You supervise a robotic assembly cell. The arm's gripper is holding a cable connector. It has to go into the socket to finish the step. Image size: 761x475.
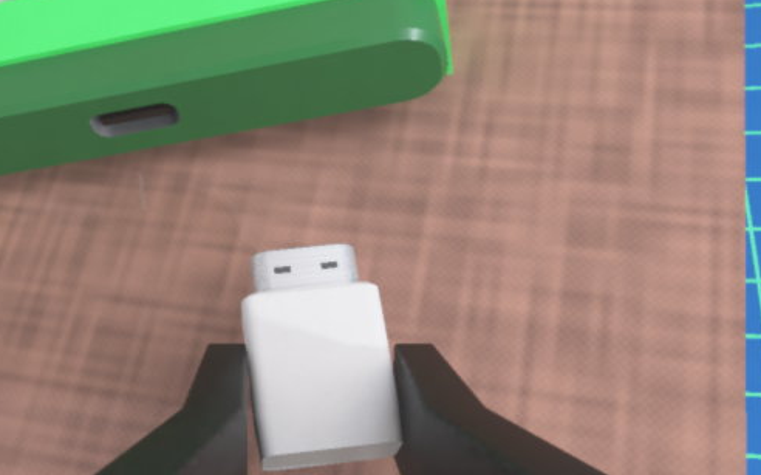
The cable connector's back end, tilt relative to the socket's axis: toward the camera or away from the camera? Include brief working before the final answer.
If it were straight, the cable connector would be seen about 63° from end-on
It's seen about 67° from end-on
Its back end leans 67 - 63 = 4° away from the camera, so its leading end points toward the camera
Answer: away
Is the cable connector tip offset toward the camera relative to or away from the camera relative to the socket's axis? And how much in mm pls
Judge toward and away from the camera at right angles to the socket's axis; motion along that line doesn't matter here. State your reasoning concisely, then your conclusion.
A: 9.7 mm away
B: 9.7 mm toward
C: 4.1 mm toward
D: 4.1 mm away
Leading end at [301, 255], socket at [135, 120]
Gap along the axis ≈ 34.9 mm
Pushed straight in, it lands at [286, 84]
Its miss has a component of 31.4 px toward the camera
Scale that way ≈ 3.25 px/mm
Offset = 31.4 / 3.25 = 9.7 mm
Answer: B
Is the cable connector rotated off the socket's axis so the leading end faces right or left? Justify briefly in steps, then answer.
Leading end at [301, 255]
30 mm back along its center line: [328, 441]
If it were straight, that would be at [317, 438]
The difference has a component of 12.3 px right
At about 6.78 px/mm, that's 12.3 / 6.78 = 1.8 mm
Its back end leans asin(1.8 / 30) = 3° that way, so its leading end points left
Answer: left
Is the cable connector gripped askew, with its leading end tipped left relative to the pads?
yes
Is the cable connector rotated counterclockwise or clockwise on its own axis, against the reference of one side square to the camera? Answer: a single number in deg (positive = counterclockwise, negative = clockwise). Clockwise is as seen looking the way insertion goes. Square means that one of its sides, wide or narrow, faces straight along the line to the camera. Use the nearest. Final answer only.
-6
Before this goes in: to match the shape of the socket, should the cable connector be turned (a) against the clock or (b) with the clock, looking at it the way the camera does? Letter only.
a
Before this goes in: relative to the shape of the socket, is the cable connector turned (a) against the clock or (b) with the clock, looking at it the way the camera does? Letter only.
b
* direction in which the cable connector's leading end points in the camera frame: [-0.11, -0.88, 0.46]
